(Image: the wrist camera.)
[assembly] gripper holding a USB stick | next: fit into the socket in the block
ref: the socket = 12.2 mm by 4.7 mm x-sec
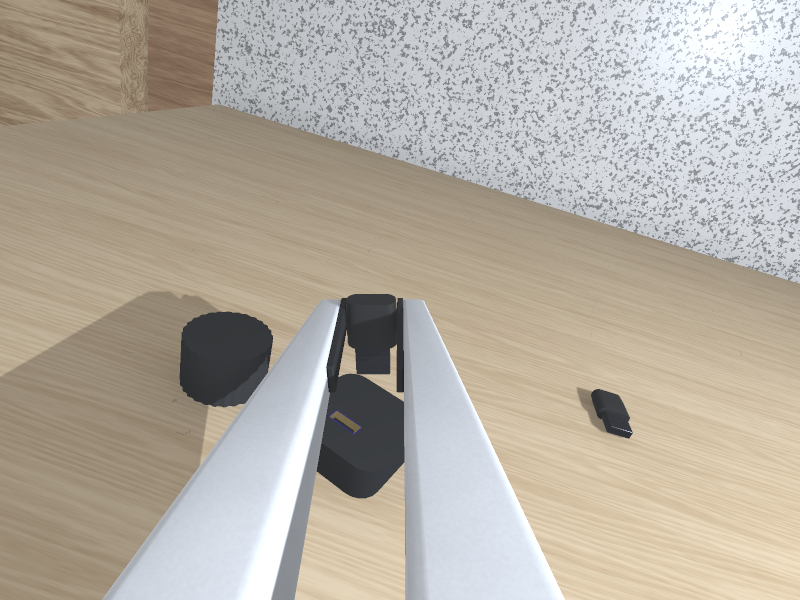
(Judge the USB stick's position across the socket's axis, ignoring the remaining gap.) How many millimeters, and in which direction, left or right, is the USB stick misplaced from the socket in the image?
5 mm, right
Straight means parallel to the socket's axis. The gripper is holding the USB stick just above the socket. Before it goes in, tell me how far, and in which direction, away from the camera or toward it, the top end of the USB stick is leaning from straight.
3 degrees, toward the camera
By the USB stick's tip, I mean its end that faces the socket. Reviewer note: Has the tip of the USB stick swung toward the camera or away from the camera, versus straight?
The tip has swung 3° away from the camera.
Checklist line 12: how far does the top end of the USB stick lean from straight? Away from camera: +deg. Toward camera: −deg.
-3°
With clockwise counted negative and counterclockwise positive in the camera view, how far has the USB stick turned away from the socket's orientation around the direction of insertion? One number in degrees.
+33°
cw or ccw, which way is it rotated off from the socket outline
ccw
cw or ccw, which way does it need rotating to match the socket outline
cw
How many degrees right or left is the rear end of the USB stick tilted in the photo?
14° left.
